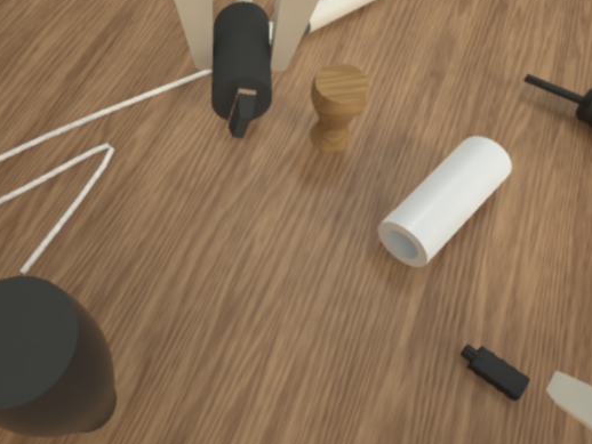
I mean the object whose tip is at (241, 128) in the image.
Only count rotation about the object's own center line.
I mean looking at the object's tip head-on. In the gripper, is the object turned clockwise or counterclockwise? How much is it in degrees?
10° clockwise

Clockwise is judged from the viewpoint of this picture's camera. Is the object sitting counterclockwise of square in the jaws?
No

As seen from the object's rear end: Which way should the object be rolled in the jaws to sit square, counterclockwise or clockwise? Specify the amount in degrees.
10° clockwise
